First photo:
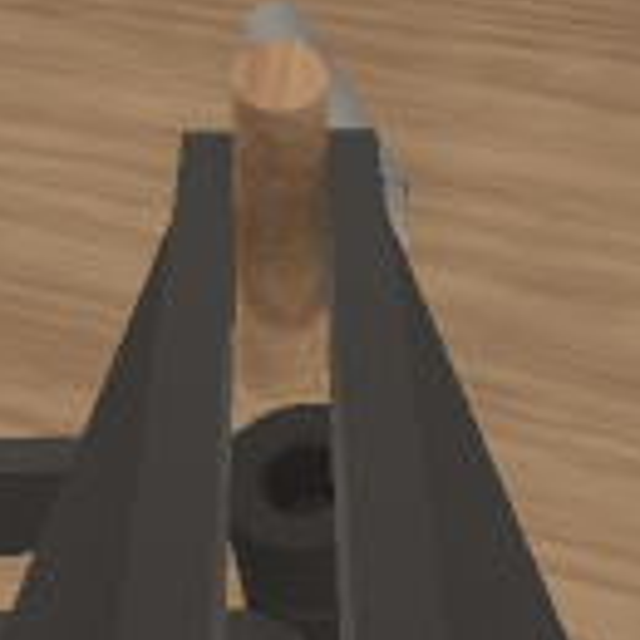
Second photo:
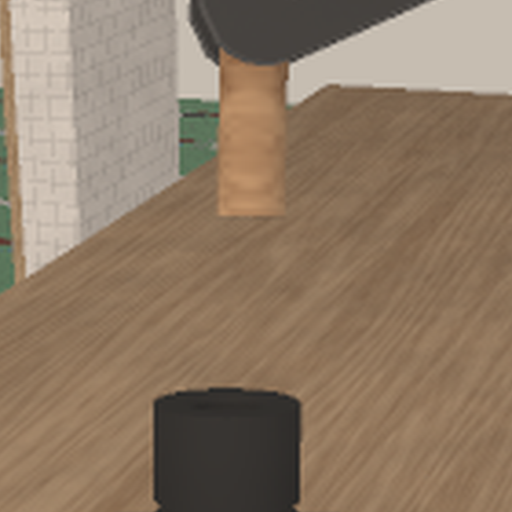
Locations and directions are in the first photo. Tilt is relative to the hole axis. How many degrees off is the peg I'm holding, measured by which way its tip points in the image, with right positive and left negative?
-6°
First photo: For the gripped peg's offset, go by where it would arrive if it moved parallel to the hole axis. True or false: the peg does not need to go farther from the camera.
False
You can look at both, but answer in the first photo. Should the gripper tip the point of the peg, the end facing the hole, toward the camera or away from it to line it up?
Toward the camera
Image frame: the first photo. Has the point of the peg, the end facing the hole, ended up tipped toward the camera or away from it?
Away from it
